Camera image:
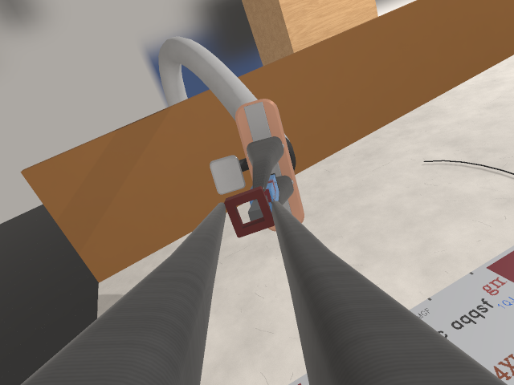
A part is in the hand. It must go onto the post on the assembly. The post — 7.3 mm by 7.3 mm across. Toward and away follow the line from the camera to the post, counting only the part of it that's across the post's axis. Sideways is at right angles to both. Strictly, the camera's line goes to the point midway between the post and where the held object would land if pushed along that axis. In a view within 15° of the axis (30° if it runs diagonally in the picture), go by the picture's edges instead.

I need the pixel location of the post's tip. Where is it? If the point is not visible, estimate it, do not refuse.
(257, 217)
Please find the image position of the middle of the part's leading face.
(250, 209)
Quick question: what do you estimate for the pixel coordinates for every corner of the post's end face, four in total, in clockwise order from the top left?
(247, 212), (262, 208), (266, 223), (251, 226)
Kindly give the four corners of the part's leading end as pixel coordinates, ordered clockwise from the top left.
(224, 198), (261, 185), (274, 220), (238, 233)
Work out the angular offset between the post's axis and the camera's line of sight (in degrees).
17
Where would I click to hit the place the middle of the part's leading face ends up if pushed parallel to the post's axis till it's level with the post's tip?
(252, 204)
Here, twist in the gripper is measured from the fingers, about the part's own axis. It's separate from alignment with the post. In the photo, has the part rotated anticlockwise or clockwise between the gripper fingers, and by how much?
It has rotated 19° anticlockwise between the fingers.
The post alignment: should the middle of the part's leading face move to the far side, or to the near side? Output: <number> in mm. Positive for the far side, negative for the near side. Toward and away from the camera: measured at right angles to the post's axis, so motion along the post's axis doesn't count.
5.0
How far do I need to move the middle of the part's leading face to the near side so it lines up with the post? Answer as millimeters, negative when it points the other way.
-5.0
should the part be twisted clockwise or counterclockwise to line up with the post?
clockwise
